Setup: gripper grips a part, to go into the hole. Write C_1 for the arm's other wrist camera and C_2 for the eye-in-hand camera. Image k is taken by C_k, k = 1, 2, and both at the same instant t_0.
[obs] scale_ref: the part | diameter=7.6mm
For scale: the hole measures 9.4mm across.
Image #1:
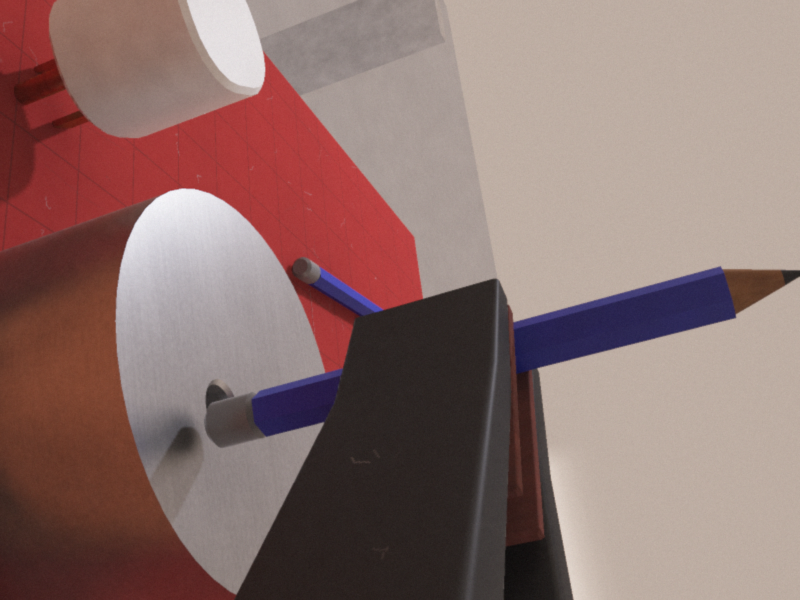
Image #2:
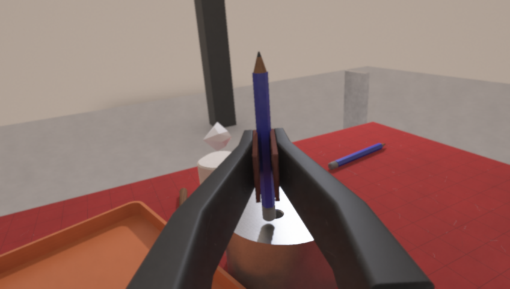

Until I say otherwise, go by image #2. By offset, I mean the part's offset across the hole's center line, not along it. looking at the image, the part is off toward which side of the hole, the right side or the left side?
the left side

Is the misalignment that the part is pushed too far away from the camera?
No

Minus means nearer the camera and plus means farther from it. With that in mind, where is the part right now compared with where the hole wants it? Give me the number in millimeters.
-8.1 mm

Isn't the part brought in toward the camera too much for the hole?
Yes
